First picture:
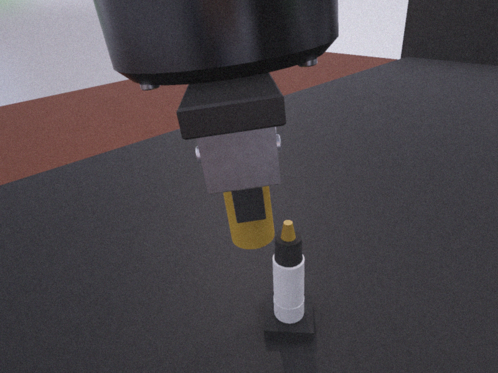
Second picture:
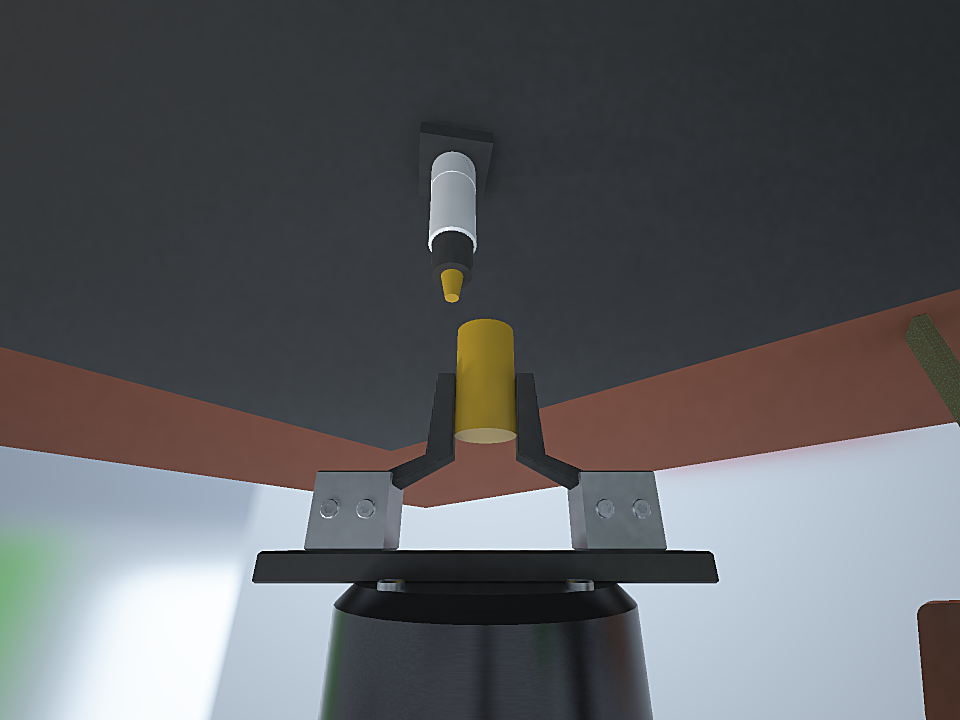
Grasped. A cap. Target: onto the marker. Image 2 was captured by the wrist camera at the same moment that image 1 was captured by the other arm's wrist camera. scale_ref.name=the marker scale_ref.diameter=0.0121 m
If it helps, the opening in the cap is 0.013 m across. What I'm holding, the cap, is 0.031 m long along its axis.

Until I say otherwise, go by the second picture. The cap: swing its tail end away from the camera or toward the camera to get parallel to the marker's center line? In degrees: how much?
toward, 4°
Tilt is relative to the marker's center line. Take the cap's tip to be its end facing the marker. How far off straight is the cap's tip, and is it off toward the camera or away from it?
4°, toward the camera
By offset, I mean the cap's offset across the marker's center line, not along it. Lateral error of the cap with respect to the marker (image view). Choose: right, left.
Right
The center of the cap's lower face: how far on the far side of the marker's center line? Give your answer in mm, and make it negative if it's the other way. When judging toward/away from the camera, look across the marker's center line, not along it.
14.3
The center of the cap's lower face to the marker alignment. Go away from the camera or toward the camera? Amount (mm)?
toward, 14.3 mm
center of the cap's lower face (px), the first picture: (253, 236)
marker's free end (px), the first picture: (288, 222)
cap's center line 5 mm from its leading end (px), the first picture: (251, 225)
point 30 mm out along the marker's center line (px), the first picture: (287, 154)
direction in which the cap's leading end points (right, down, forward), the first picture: [0.13, 0.88, 0.46]
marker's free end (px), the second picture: (451, 298)
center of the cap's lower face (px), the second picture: (485, 332)
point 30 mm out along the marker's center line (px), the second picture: (450, 403)
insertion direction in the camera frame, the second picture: [-0.03, -0.88, 0.47]
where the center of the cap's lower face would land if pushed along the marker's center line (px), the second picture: (485, 328)
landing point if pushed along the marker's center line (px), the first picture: (253, 239)
